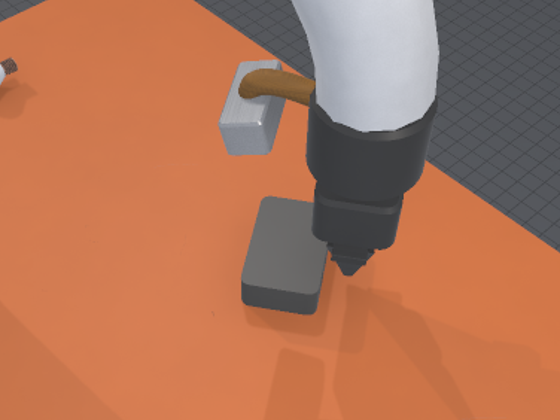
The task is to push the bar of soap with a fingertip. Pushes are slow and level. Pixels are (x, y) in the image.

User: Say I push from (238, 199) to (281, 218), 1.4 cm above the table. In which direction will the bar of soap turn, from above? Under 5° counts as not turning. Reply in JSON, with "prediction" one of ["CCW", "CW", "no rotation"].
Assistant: {"prediction": "CW"}
